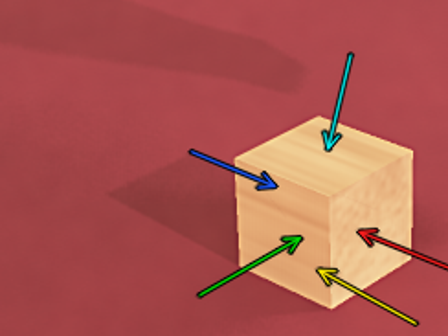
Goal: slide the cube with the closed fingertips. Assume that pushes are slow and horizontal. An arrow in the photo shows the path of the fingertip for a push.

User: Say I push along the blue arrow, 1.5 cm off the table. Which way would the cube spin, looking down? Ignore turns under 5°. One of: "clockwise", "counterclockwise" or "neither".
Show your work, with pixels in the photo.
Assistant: The push goes from (191, 151) to (274, 186).
In the photo, it goes mostly right.
The center of mass is at (324, 209). Projected to the push's height, it's at (324, 191).
The push's line passes below the center of mass.
Pushing right, below the center of mass, turns it counterclockwise.
Answer: counterclockwise
